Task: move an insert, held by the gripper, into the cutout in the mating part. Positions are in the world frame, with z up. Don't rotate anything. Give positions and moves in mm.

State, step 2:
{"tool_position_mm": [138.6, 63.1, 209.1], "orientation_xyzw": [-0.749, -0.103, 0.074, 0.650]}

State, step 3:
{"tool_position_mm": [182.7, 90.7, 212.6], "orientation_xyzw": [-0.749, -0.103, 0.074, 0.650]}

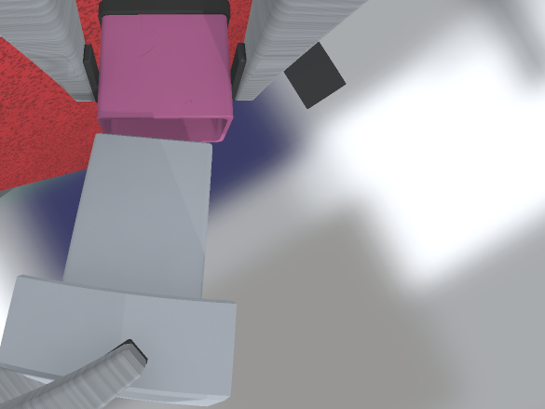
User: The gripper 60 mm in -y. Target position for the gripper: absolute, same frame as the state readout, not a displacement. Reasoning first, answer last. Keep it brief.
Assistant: Now at [182.7, 90.7, 212.6]
Move by [0.0, -60.0, 0.0]
x: 182.7 + 0.0 = 182.7
y: 90.7 - 60.0 = 30.7
z: 212.6 + 0.0 = 212.6
Answer: [182.7, 30.7, 212.6]
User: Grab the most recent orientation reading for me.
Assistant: [-0.749, -0.103, 0.074, 0.650]
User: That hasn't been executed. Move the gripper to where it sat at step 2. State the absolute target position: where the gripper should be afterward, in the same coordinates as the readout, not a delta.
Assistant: [138.6, 63.1, 209.1]
